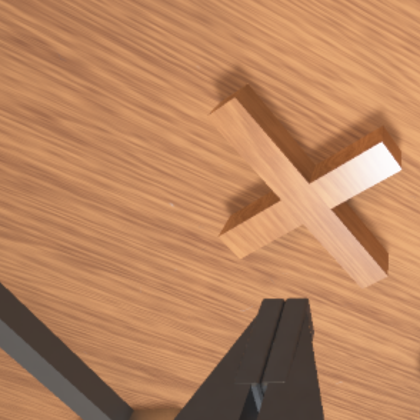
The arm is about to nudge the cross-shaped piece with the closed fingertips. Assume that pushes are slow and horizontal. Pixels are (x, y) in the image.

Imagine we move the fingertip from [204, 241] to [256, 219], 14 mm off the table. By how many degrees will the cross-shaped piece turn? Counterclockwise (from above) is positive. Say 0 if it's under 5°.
0
